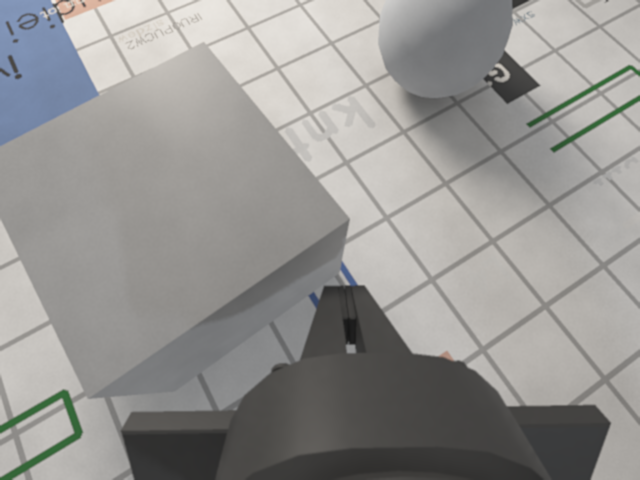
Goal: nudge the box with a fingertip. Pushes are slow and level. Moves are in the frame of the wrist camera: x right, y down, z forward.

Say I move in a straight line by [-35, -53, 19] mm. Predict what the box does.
It slides, and turns counterclockwise by about 30° (seen from above).

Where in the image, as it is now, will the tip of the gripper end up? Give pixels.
[259, 167]

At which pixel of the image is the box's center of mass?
[188, 226]

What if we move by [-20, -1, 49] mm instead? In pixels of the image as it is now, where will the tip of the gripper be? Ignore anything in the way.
[299, 280]

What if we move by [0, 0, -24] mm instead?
[348, 308]
